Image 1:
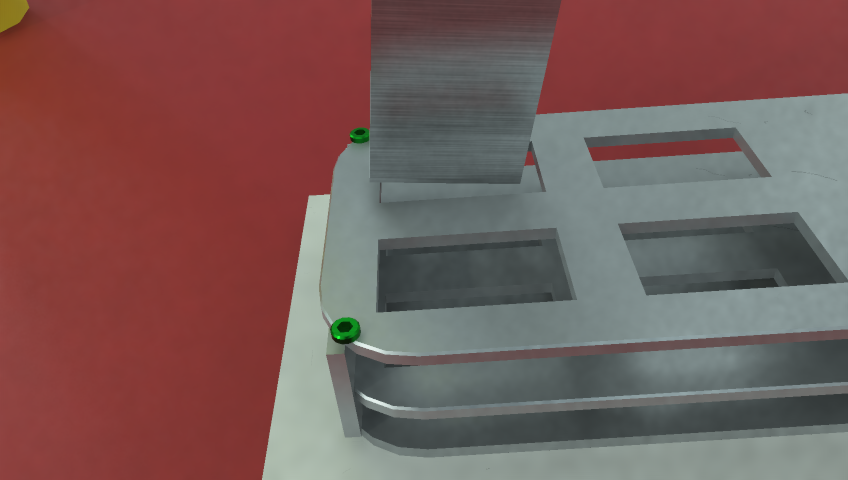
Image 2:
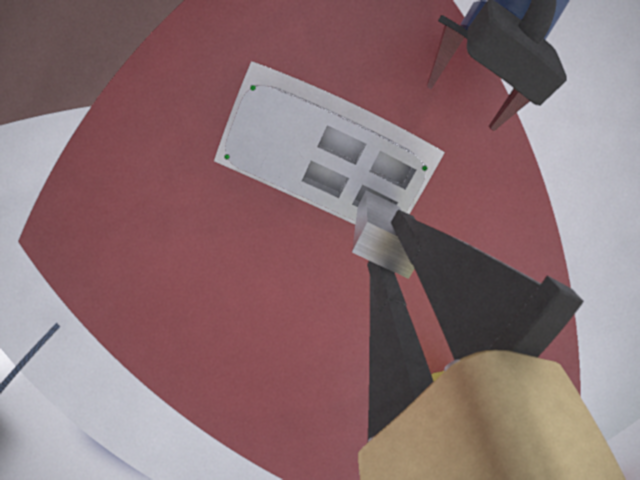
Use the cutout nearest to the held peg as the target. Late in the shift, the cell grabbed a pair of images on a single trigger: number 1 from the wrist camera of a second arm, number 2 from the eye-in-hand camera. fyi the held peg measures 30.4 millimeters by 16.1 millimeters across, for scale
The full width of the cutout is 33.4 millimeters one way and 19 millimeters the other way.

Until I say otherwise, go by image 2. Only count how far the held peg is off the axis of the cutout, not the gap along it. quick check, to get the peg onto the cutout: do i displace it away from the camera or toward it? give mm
toward the camera, 3 mm
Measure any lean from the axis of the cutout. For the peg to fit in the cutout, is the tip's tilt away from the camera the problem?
Yes
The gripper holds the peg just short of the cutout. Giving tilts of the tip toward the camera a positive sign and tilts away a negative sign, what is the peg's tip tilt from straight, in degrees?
-9.9°
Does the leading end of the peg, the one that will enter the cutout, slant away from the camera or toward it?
away
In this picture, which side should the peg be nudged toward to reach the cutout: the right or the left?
It should be nudged toward the left.
